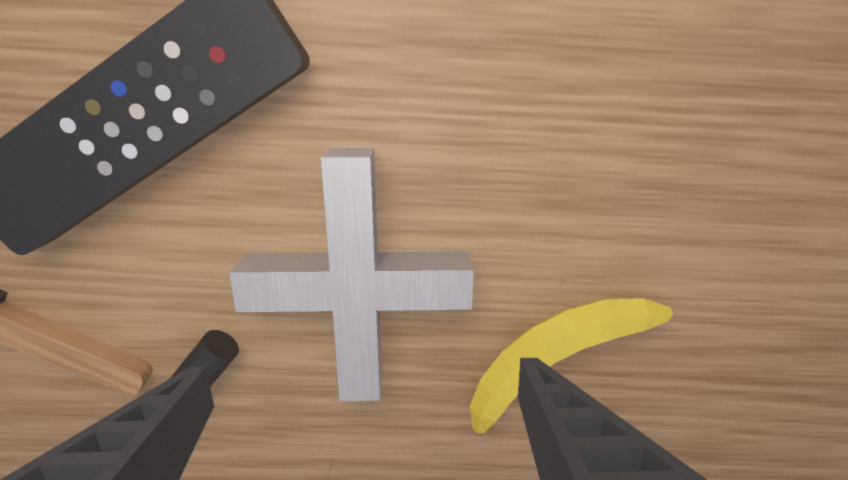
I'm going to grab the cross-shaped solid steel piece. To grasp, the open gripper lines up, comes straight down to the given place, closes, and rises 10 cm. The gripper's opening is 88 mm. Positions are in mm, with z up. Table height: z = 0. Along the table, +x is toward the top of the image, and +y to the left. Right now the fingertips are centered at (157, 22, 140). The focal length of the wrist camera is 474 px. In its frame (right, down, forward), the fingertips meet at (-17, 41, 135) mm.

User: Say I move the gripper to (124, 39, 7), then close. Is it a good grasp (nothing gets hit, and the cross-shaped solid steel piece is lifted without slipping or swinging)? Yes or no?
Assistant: No

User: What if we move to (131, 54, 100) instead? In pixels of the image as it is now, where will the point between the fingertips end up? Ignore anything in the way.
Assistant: (291, 373)

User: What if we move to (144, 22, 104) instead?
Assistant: (375, 349)

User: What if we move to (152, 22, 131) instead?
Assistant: (368, 379)

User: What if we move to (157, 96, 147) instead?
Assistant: (84, 403)

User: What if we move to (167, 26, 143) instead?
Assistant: (346, 359)

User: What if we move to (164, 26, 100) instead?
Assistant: (362, 296)

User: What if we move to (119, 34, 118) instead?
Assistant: (340, 433)

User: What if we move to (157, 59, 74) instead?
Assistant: (289, 282)
